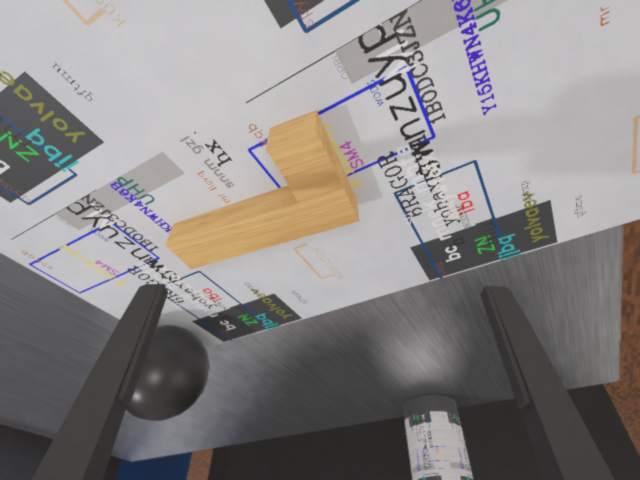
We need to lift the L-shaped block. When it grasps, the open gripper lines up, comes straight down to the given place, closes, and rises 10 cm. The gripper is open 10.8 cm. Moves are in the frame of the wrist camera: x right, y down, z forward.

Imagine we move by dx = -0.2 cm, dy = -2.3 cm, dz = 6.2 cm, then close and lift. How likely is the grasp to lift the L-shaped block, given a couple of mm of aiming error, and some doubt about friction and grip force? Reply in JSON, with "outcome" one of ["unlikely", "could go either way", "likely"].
{"outcome": "unlikely"}

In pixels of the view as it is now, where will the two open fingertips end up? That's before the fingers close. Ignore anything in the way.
(211, 226) and (425, 227)

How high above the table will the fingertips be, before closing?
0.4 cm

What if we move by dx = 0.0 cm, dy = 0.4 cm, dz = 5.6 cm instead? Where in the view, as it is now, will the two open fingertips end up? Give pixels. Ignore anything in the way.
(212, 280) and (433, 282)

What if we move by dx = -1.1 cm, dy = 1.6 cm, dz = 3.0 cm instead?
(169, 317) and (425, 319)

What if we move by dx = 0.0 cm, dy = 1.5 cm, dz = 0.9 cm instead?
(177, 325) and (471, 327)

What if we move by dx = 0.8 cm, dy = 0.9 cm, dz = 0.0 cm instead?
(191, 314) and (506, 316)

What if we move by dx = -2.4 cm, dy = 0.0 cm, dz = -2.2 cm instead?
(51, 297) and (429, 299)

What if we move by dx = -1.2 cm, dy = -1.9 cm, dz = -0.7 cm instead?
(120, 231) and (454, 233)

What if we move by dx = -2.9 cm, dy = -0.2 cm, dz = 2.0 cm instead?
(115, 275) and (387, 277)

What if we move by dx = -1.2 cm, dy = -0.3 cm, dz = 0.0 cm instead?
(130, 278) and (445, 280)
